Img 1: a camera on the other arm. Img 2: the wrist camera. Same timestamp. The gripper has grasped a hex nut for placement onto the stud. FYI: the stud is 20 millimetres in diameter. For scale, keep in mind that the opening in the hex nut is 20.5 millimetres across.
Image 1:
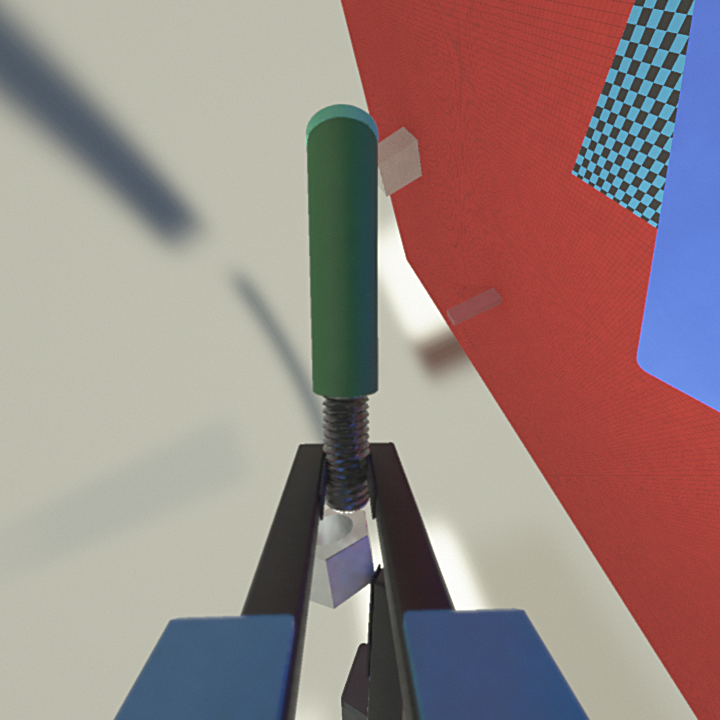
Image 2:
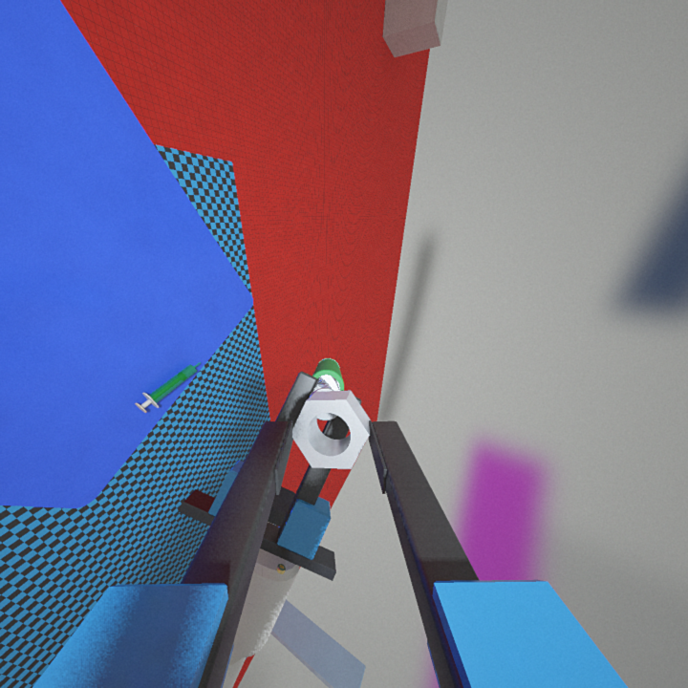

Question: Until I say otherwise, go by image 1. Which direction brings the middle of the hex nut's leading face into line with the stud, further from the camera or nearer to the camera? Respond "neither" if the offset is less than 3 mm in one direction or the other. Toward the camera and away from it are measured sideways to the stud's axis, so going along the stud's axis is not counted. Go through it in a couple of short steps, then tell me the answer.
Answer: Image 1: leading end at (329, 528), stud at (346, 498)
Image 2: leading end at (335, 420), stud at (324, 404)
Let g be the gap along the axis, d the offset away from image 1's camera, and s the offset to the right in image 1
s ≈ -7.7 mm
In image 1 it looks 11.0 mm out along the axis: 0.84 g - 0.54 d - 0.02 s = 11.0
In image 2 it looks 7.9 mm out along the axis: 0.27 g - 0.89 d - 0.37 s = 7.9
Solving: g = 11.5 mm, d = -2.2 mm
Answer: neither
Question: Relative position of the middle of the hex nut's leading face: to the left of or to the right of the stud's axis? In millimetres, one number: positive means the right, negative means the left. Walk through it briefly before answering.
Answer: Leading end at (329, 528), stud at (346, 498)
Gap along the axis ≈ 11.5 mm
Pushed straight on, it lands at (328, 502)
Its miss has a component of 18.1 px to the left
Scale that way ≈ 2.34 px/mm
Offset = 18.1 / 2.34 = 7.7 mm
Answer: -7.7
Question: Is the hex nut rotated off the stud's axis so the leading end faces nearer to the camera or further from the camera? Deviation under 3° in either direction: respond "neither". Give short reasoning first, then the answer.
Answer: Leading end at (329, 528)
10 mm back along its center line: (333, 552)
If it were straight, that would be at (329, 550)
The difference has a component of 2.5 px nearer to the camera
At about 1.9 px/mm, that's 2.5 / 1.9 = 1.3 mm
Its rear end leans asin(1.3 / 10) = 7° that way, so its leading end points further from the camera
Answer: further
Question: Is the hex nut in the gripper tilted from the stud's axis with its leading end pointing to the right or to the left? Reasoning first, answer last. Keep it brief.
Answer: Leading end at (329, 528)
10 mm back along its center line: (333, 552)
If it were straight, that would be at (329, 550)
The difference has a component of 3.8 px to the right
At about 2.35 px/mm, that's 3.8 / 2.35 = 1.6 mm
Its rear end leans asin(1.6 / 10) = 9° that way, so its leading end points to the left
Answer: left
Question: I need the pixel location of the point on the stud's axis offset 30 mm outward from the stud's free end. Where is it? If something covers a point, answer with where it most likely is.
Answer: (347, 563)
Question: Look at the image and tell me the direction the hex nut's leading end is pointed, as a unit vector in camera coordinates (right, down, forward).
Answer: [-0.18, -0.98, 0.04]
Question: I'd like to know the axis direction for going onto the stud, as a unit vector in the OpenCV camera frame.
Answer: [-0.01, -1.00, -0.08]
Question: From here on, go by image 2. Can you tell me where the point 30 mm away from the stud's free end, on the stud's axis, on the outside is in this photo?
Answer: (323, 422)
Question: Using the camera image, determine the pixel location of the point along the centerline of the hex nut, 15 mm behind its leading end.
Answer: (329, 432)
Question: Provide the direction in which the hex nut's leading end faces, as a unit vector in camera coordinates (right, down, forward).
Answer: [0.19, -0.08, 0.98]
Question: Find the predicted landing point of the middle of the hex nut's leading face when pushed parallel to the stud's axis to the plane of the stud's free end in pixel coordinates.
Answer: (335, 413)
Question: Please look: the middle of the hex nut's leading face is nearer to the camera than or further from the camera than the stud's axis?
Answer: further
